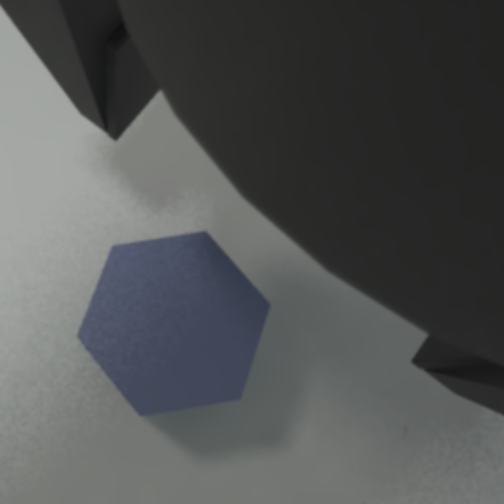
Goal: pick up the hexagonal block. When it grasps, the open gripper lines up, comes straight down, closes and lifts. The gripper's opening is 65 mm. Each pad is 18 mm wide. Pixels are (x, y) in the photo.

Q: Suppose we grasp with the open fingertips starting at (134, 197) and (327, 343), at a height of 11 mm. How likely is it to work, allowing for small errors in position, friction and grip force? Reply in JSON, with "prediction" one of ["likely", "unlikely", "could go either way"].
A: {"prediction": "could go either way"}
